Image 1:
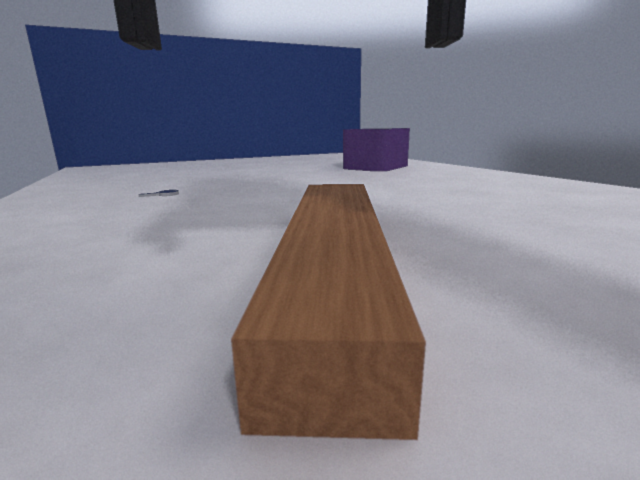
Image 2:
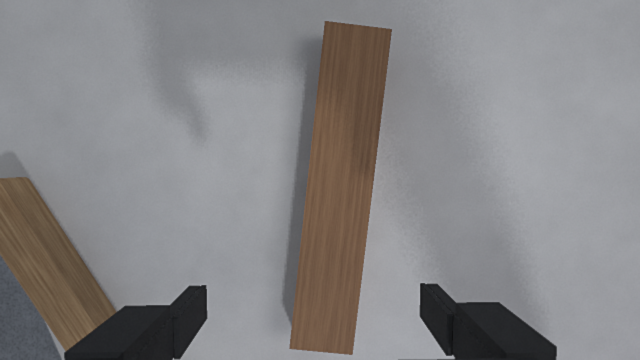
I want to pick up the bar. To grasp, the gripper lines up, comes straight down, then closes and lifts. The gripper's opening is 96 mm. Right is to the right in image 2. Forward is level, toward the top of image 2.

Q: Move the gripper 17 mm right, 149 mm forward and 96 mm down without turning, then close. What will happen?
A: It's held firmly, and lifts cleanly.

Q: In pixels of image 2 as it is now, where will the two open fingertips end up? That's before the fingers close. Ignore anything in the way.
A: [271, 40] and [403, 41]

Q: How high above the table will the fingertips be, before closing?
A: 5 mm
